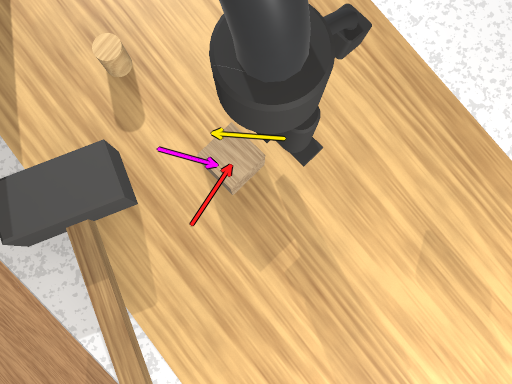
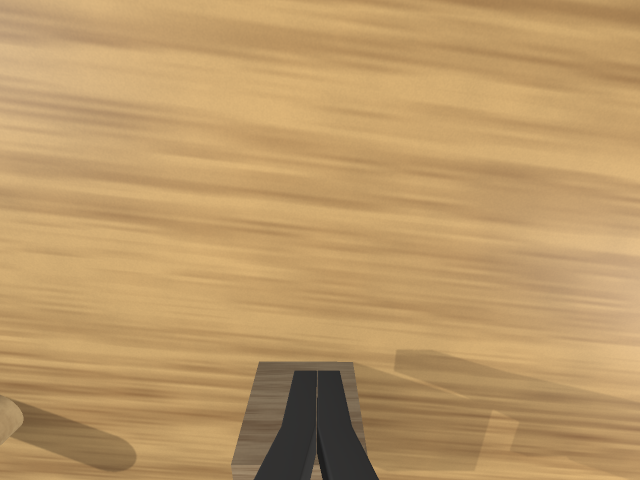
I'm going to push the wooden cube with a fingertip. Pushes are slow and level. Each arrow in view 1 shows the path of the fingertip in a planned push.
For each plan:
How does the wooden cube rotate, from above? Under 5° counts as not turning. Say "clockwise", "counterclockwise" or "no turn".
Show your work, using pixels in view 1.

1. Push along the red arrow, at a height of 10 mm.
Center of mass: (232, 160)
Path: (191, 224) to (230, 166)
The line of the push goes through the center of mass.
That leaves almost no lever to turn it.
Answer: no turn
